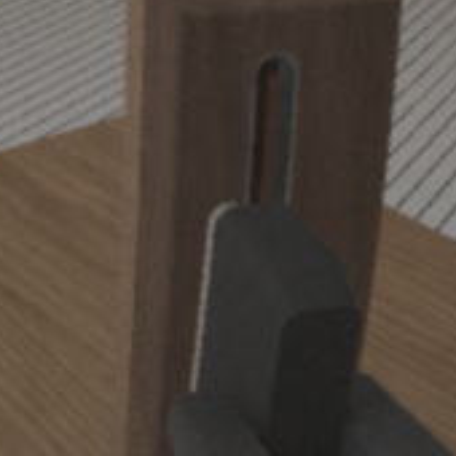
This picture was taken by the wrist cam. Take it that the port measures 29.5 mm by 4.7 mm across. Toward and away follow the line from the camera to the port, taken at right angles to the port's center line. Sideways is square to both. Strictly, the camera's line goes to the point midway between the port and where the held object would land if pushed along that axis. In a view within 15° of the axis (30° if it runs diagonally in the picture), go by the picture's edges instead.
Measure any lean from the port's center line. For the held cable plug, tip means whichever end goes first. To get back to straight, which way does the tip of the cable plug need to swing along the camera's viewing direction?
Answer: Toward the camera
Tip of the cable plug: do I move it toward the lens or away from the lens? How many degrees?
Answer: Toward the lens, 2.4°
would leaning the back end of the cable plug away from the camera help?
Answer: yes
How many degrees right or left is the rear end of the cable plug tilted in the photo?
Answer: 8.5° right.
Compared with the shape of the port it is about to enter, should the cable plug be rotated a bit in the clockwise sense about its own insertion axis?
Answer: No
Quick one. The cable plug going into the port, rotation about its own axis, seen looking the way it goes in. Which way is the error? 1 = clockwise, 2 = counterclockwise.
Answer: 1
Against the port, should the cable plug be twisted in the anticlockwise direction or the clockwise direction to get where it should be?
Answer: anticlockwise
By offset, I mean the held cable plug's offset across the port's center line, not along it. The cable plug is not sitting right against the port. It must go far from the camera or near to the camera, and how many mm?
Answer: Near to the camera, by 8 mm.
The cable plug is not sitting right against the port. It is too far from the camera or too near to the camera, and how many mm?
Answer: Too far from the camera, by 8 mm.
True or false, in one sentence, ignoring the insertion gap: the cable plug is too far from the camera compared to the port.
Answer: True, it is too far from the camera.
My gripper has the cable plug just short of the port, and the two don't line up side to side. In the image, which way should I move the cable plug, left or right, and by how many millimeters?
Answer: Right, 12 mm
